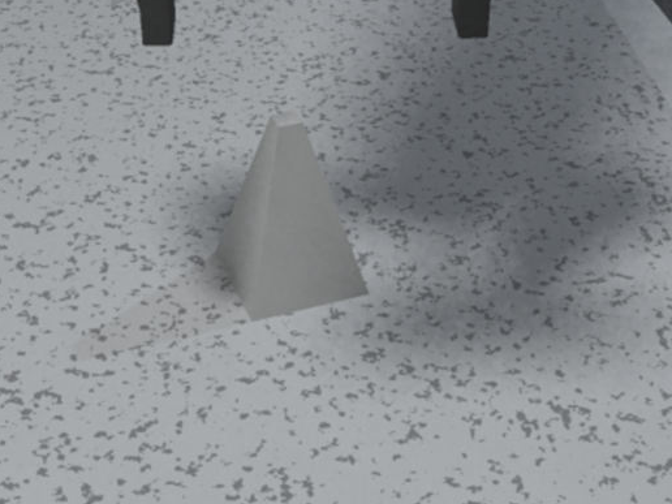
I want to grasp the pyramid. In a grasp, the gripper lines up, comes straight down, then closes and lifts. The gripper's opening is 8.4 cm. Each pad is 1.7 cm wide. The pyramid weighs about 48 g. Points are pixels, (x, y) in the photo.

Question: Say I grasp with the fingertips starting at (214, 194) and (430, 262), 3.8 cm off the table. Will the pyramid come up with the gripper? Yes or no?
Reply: No
